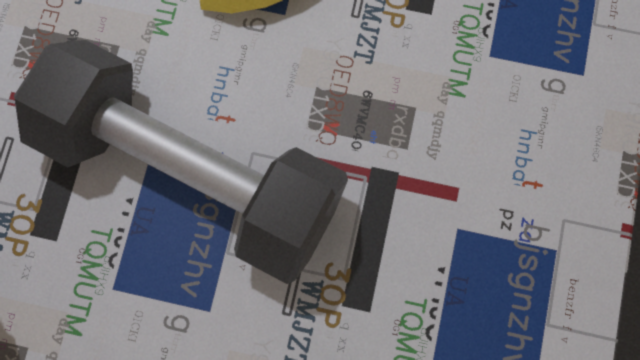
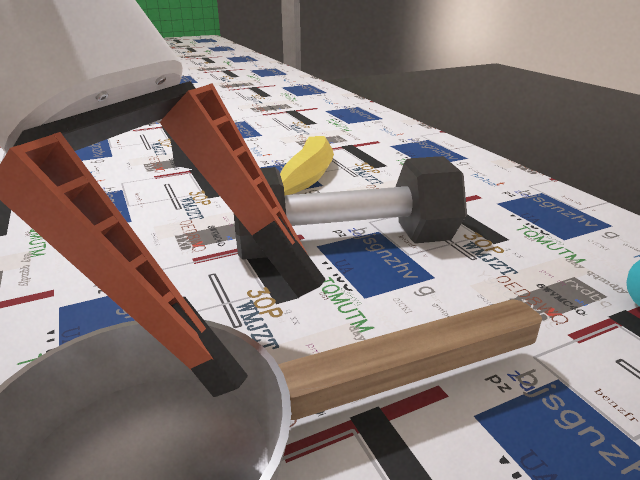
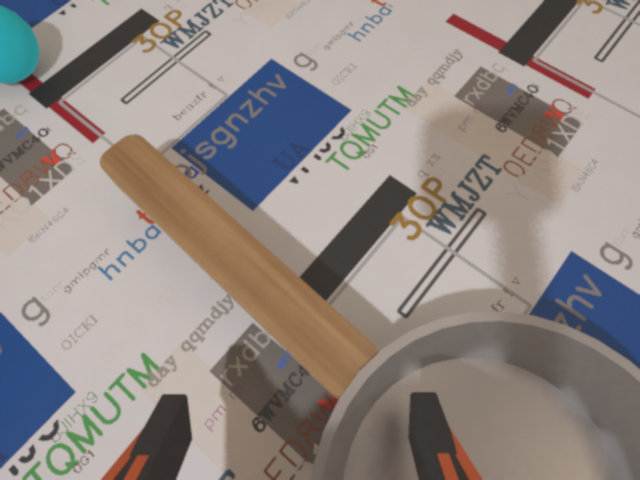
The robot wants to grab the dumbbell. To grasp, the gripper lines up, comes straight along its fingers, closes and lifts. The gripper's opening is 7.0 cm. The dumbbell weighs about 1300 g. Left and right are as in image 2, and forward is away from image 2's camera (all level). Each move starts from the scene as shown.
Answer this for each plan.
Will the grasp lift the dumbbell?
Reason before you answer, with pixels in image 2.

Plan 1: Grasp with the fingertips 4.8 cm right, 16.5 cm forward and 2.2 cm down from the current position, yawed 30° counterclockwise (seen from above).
Open fingertips: [347, 199] and [361, 238]
Their height above the table: 1.9 cm
Way in: clear.
The fingers overlap it by 3.6 cm from their tips.
Width at the pads: 2.5 cm
Once gripped, the pads press on it about 5° from head-on.
Weight: about 1300 g
Center of mass: [346, 206]
The pads can hold that.
Answer: Yes

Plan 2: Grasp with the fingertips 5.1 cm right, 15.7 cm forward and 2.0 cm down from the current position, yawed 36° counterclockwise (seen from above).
Open fingertips: [347, 202] and [371, 242]
Their height above the table: 2.0 cm
Way in: clear.
The fingers overlap it by 3.3 cm from their tips.
Width at the pads: 2.3 cm
Once gripped, the pads press on it head-on.
Weight: about 1300 g
Center of mass: [346, 206]
The pads can hold that.
Answer: Yes
